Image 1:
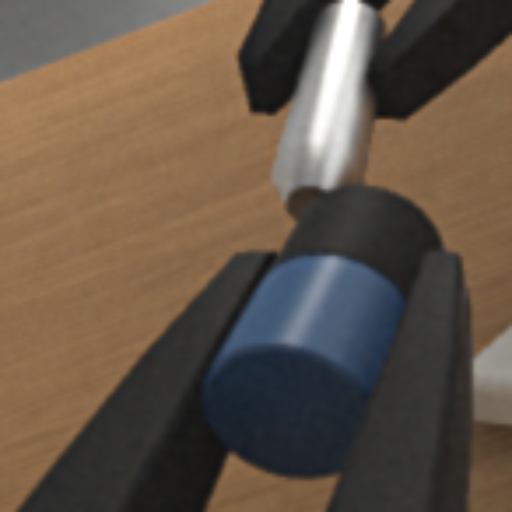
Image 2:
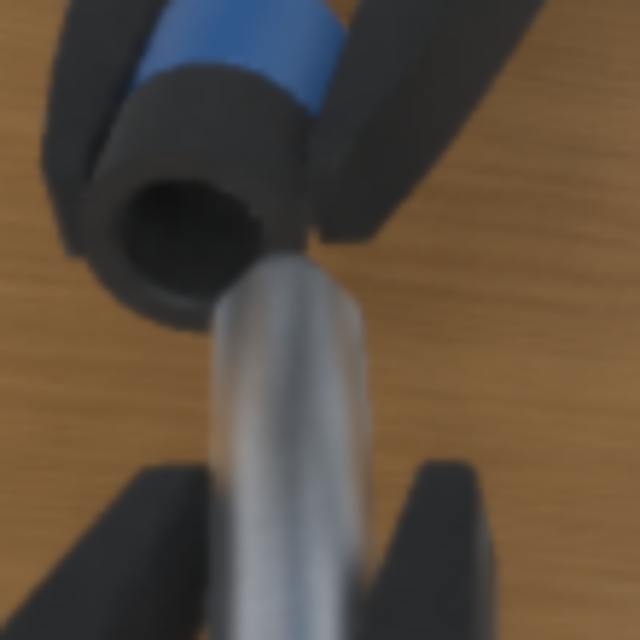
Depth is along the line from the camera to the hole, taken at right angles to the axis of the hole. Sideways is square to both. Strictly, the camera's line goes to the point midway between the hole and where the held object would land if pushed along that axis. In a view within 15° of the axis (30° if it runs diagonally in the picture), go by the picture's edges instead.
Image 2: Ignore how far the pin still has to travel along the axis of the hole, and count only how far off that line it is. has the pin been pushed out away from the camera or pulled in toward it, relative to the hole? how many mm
pulled in toward the camera, 5 mm
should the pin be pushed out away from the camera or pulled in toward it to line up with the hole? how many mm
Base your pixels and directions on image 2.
pushed out away from the camera, 5 mm
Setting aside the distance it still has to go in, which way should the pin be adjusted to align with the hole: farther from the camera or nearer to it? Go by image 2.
Farther
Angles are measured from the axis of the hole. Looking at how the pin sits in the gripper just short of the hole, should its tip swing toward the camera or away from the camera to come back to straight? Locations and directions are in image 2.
Its tip should swing 4° toward the camera.
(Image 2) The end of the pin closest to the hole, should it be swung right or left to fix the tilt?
It should be swung right.
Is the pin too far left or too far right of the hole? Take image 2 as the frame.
right
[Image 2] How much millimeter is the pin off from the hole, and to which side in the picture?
7 mm to the right
